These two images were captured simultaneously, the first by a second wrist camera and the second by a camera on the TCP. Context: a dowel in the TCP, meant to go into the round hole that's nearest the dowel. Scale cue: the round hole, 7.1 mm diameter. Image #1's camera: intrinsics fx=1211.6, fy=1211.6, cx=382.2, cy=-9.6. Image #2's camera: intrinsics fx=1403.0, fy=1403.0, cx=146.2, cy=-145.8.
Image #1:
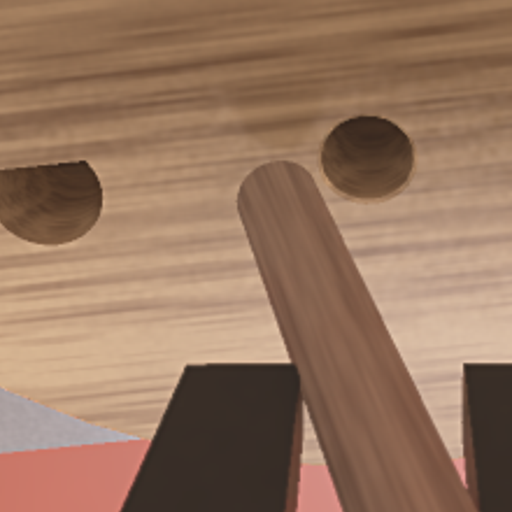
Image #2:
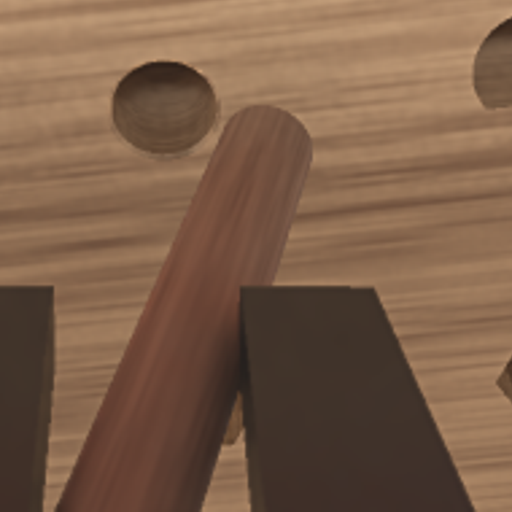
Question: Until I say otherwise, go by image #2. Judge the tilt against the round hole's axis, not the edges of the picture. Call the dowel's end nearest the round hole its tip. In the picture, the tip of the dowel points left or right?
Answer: right
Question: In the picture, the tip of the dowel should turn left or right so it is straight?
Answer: left
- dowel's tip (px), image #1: [277, 197]
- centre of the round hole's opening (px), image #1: [367, 159]
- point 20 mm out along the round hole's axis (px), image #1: [363, 311]
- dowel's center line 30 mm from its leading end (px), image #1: [393, 474]
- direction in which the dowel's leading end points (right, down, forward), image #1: [-0.27, -0.31, 0.91]
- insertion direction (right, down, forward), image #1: [0.00, -0.33, 0.94]
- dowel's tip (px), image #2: [267, 146]
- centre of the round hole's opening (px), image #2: [164, 110]
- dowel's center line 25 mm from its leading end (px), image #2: [164, 417]
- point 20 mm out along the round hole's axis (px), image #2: [168, 296]
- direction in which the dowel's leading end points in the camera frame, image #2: [0.27, -0.33, 0.90]
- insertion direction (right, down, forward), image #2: [0.00, -0.33, 0.94]
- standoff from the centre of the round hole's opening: 5.2 mm
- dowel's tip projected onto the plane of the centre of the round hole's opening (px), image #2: [260, 105]
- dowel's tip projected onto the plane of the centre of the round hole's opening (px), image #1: [282, 164]
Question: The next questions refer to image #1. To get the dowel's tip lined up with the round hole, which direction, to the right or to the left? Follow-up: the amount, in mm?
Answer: right, 6.4 mm
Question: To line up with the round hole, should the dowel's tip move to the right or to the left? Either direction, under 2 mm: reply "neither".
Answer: right
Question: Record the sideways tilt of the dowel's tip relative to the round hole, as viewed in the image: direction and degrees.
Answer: Left, 16°
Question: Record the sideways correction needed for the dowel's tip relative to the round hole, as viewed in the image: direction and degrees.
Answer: Right, 16°
